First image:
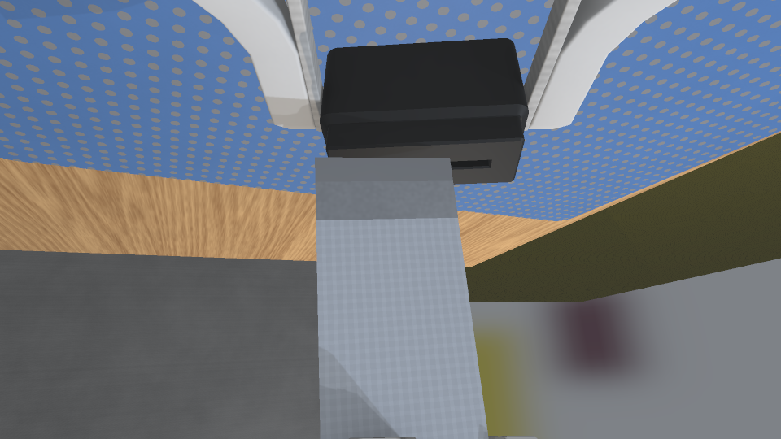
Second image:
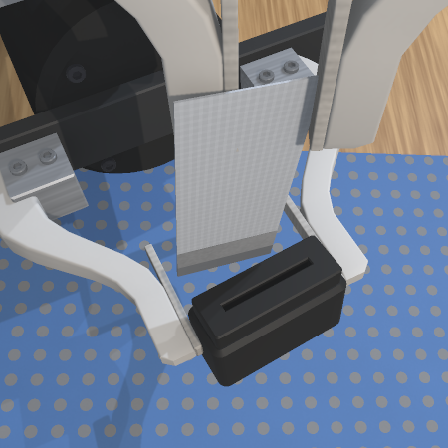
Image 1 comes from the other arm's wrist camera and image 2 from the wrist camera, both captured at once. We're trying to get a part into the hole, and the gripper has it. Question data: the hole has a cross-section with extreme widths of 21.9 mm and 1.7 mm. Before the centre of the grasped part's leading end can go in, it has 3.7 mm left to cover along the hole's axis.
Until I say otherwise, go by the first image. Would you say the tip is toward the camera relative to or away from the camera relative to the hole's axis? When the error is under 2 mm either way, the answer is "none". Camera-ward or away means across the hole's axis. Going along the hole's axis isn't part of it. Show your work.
The first image: tip at [383, 158], hole at [424, 166]
The second image: tip at [224, 263], hole at [267, 283]
Let g be the gap along the axis, d the offset away from the first image's camera, and s the offset to the right in the first image
s ≈ -6.5 mm
In the first image it looks -1.6 mm out along the axis: 0.79 g + 0.62 d + 0.03 s = -1.6
In the second image it looks 4.6 mm out along the axis: 0.52 g - 0.75 d + 0.4 s = 4.6
Solving: g = 3.7 mm, d = -7.0 mm
Final answer: toward
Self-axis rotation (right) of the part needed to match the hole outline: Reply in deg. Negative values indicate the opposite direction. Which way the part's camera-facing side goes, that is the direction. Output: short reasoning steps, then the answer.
Across its tip, its midline runs from [317, 158] to [447, 158]
Matched to the hole, that would run from [318, 164] to [449, 151]
So it's rolled about 12° right
Final answer: -12
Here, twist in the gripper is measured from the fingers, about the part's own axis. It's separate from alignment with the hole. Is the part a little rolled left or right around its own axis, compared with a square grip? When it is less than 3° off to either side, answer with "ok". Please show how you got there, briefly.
Across its tip, its midline runs from [317, 158] to [447, 158]
Square in the fingers, that would run from [320, 148] to [439, 167]
So it's rolled about 17° left
Final answer: left
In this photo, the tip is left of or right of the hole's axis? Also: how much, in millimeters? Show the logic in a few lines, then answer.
Tip at [383, 158], hole at [424, 166]
Gap along the axis ≈ 3.7 mm
Pushed straight in, it lands at [384, 140]
Its miss has a component of 39.7 px left
Scale that way ≈ 6.12 px/mm
Offset = 39.7 / 6.12 = 6.5 mm
Final answer: left, 6.5 mm
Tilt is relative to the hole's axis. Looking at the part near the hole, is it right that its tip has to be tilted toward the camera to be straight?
No
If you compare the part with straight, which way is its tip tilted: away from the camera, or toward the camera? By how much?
Toward the camera, 11 degrees
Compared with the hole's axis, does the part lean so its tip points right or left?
left
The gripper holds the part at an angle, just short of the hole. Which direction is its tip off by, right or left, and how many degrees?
Left, 4 degrees
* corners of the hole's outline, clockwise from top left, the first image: [359, 166], [490, 160], [489, 167], [360, 172]
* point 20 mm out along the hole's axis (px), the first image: [428, 274]
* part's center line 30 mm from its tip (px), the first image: [400, 363]
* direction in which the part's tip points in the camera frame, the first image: [-0.08, -0.93, 0.36]
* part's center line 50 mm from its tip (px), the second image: [249, 98]
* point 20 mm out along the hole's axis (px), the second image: [265, 227]
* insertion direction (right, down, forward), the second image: [0.06, 0.55, 0.84]
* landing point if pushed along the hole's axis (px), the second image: [225, 273]
